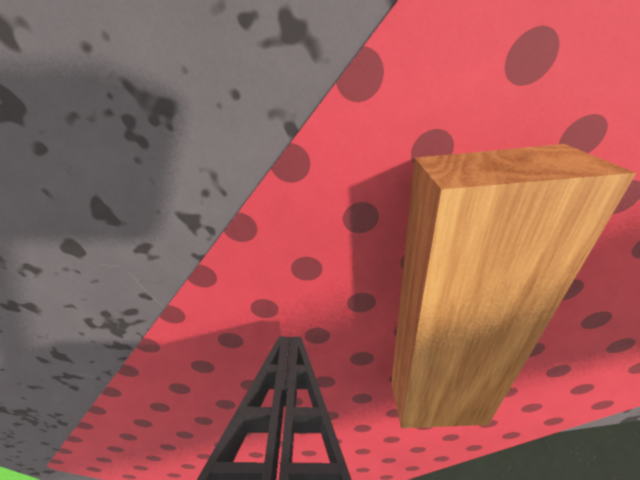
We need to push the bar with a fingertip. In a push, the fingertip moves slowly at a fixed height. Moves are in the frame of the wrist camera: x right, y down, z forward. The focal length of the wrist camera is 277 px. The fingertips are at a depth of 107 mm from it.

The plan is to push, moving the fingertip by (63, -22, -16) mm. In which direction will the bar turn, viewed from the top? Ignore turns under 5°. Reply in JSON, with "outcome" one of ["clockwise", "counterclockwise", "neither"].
{"outcome": "clockwise"}

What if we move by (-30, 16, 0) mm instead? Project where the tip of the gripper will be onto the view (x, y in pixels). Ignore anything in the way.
(213, 386)
